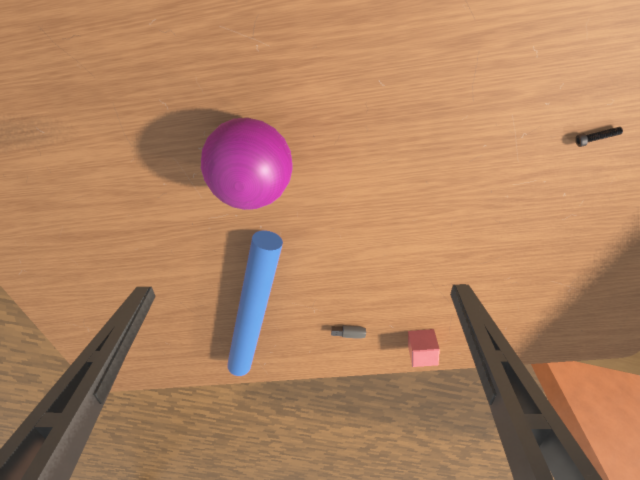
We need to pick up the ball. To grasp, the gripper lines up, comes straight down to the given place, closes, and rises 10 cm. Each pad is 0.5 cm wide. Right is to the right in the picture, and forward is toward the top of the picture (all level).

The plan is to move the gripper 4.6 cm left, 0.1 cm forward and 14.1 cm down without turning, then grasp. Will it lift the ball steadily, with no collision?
No

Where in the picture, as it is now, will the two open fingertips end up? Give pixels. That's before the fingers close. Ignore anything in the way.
(161, 128) and (318, 125)

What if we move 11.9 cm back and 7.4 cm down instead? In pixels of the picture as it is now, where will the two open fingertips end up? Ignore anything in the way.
(239, 340) and (385, 340)

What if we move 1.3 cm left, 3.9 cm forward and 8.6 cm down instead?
(172, 93) and (391, 89)

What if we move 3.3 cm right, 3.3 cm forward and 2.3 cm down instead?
(252, 169) and (557, 165)

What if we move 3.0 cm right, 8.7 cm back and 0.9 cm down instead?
(268, 405) and (471, 406)
